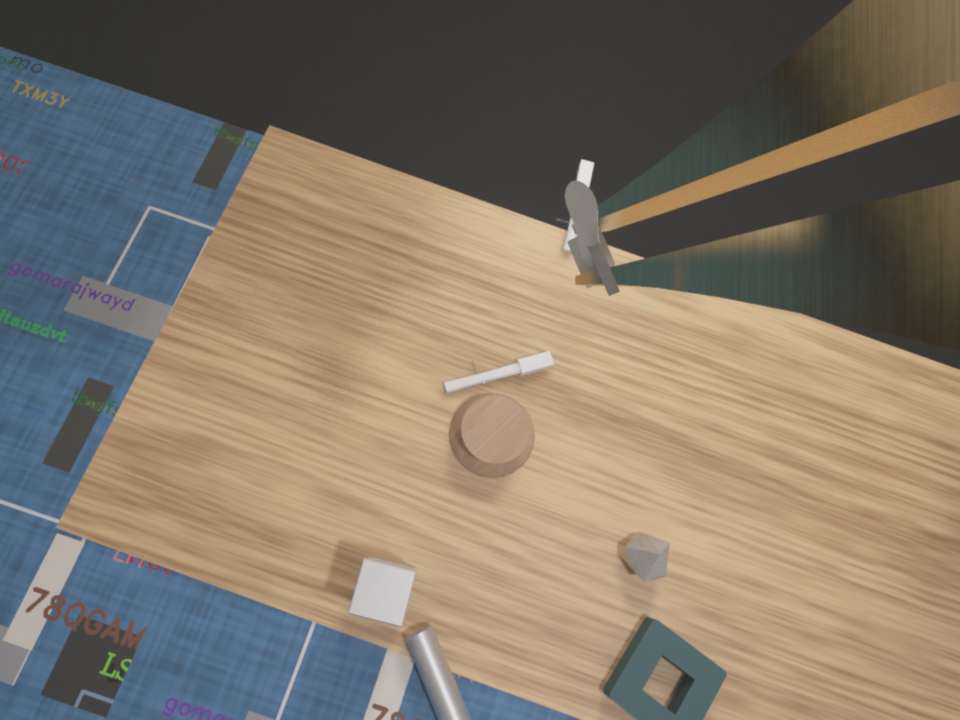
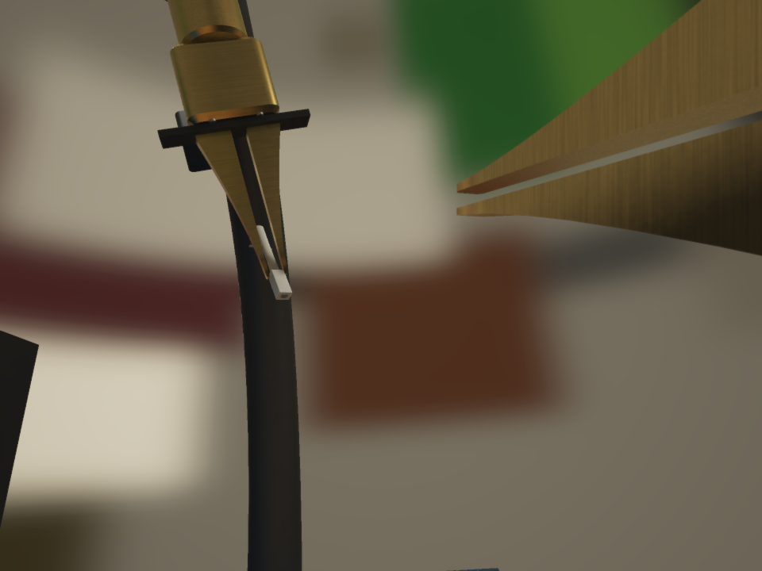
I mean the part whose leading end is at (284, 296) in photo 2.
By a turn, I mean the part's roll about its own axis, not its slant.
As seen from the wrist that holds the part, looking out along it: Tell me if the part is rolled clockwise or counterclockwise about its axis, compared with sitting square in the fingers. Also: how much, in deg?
23 deg counterclockwise

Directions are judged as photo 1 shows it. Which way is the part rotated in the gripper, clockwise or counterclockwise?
Counterclockwise

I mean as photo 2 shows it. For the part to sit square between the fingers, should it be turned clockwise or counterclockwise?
Counterclockwise
